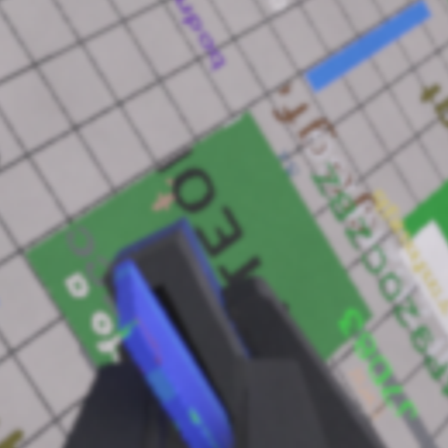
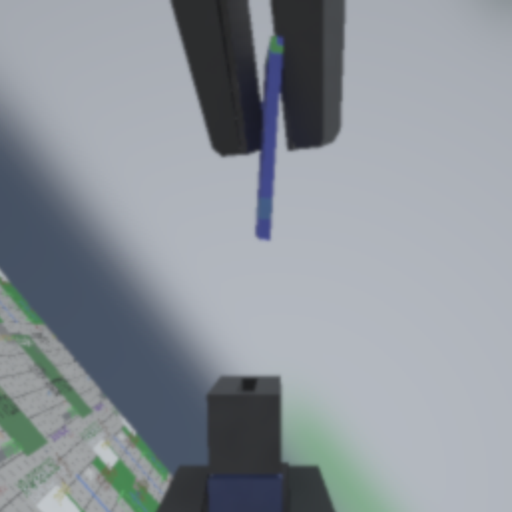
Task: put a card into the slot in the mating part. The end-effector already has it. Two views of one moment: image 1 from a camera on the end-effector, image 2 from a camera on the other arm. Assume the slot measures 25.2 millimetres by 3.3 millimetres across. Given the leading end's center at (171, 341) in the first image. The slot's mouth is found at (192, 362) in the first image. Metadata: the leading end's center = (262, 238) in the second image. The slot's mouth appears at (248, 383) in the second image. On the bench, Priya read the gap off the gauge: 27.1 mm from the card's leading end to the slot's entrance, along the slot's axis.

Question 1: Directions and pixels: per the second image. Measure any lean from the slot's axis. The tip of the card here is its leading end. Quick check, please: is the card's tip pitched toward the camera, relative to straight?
No

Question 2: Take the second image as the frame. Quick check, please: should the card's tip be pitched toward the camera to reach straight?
Yes

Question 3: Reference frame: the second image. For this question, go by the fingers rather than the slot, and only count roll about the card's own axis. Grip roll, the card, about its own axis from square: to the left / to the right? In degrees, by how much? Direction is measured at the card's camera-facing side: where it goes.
29° right

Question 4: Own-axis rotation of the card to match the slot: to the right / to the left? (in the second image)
Left

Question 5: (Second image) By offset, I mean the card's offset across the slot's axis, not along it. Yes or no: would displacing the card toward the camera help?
Yes

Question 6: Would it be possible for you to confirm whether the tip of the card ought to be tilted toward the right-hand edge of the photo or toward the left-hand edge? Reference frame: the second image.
It ought to be tilted toward the right-hand edge.
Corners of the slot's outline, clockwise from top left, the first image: (143, 292), (163, 282), (239, 430), (220, 439)
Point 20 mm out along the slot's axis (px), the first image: (186, 396)
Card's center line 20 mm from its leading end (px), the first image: (181, 390)
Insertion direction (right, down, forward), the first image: [0.06, -0.25, 0.97]
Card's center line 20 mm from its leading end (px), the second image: (268, 124)
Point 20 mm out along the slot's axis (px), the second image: (247, 274)
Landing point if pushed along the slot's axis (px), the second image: (262, 379)
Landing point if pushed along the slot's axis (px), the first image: (181, 302)

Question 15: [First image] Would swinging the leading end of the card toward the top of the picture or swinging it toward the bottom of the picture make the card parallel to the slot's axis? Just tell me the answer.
Down
